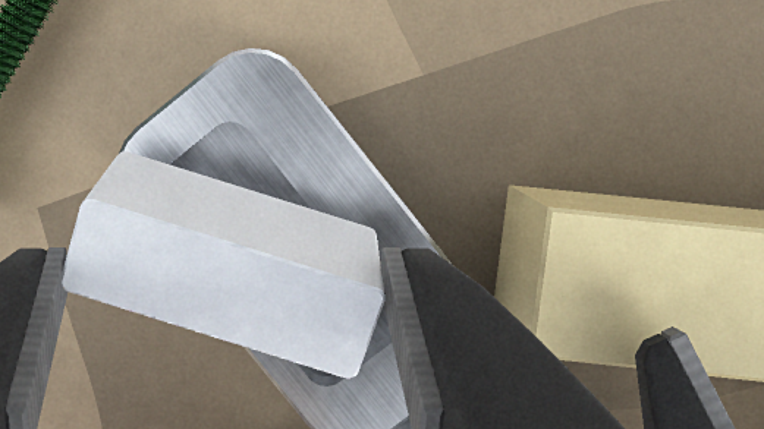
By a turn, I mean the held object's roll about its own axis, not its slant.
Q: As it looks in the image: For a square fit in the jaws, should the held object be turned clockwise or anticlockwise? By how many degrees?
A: Anticlockwise, 16.7 deg
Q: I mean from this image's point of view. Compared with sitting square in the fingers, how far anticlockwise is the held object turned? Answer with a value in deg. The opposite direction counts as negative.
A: -16.7
